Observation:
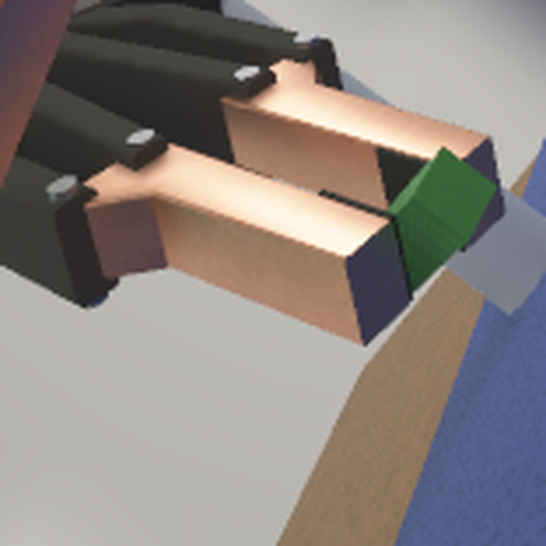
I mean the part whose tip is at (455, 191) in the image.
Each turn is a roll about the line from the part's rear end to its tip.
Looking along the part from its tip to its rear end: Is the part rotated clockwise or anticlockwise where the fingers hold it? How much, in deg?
16° anticlockwise
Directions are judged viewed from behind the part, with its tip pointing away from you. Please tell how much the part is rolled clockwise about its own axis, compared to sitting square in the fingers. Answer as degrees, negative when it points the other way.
16
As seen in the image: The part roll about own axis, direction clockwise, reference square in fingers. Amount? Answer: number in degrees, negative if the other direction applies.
-16
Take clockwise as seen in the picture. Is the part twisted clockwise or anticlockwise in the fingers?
Anticlockwise
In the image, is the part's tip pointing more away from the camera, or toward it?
Toward
